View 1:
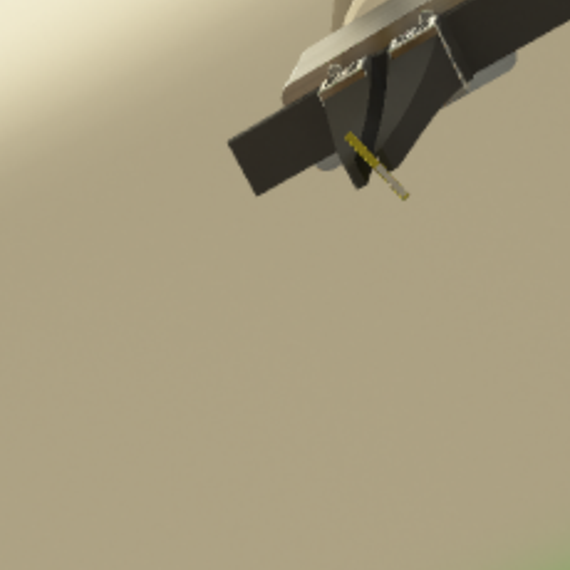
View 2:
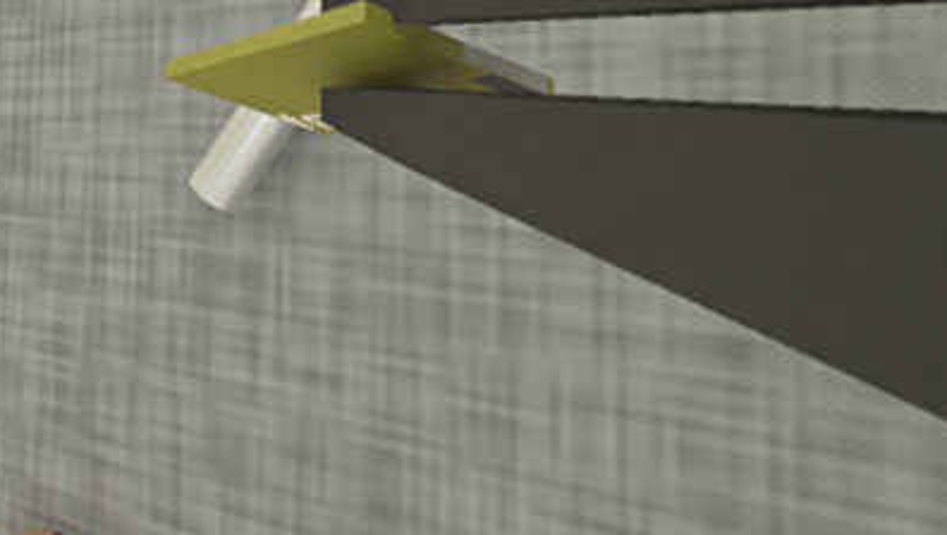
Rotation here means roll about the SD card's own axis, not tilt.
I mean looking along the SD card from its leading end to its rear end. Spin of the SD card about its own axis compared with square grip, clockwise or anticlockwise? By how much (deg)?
18 degrees anticlockwise
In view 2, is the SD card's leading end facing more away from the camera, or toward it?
Away
